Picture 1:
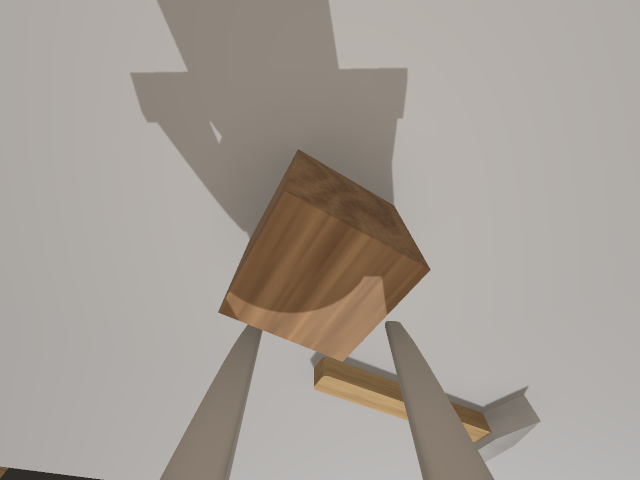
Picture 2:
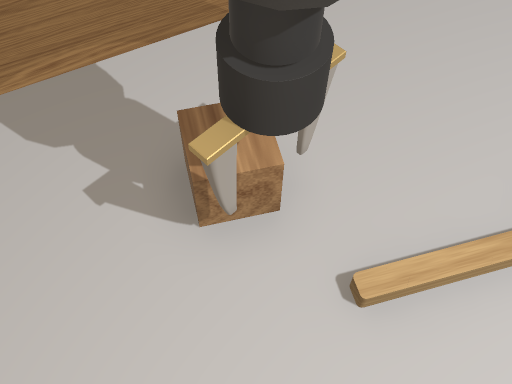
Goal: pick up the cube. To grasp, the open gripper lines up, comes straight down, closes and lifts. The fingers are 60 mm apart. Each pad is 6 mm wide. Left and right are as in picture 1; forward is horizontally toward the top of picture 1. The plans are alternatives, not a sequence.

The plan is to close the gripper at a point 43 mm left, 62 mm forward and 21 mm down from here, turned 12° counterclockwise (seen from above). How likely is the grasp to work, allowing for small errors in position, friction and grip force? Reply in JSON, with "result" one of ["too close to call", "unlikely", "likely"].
{"result": "unlikely"}

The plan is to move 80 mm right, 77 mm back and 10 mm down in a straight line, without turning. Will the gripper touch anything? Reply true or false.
false
